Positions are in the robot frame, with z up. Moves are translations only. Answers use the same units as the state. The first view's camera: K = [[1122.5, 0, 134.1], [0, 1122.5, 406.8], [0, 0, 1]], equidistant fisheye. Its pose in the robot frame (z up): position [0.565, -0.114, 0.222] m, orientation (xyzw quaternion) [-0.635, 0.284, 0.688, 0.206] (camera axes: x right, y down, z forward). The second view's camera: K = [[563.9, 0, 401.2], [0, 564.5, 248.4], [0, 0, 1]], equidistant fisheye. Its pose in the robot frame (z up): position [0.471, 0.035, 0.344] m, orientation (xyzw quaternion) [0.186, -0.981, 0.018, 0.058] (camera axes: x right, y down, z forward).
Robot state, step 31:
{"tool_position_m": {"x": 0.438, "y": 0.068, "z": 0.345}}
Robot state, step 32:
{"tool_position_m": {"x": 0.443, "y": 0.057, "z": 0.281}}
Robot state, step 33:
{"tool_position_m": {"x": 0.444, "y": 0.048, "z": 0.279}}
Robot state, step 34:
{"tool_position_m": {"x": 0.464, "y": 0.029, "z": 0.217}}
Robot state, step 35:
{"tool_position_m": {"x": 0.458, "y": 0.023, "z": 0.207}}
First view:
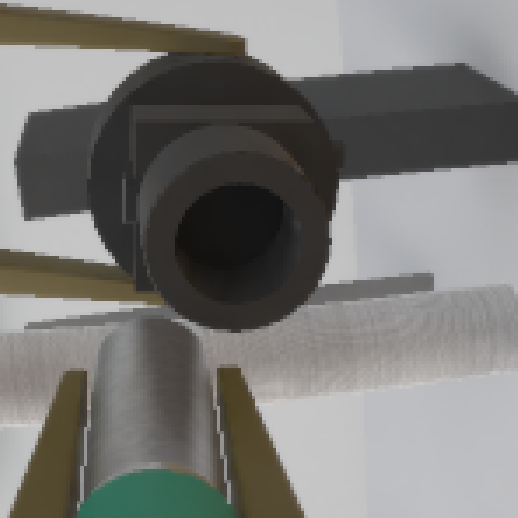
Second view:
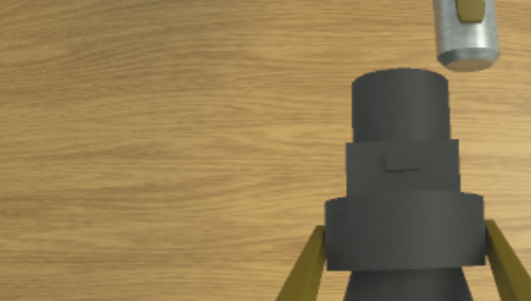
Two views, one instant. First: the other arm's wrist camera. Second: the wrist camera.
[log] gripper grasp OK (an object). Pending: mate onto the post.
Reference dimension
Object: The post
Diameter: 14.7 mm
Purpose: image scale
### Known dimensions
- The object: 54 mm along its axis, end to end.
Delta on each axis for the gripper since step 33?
{"x": 0.014, "y": -0.025, "z": -0.072}
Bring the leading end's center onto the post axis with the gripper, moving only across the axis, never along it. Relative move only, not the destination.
{"x": -0.013, "y": -0.006, "z": 0.013}
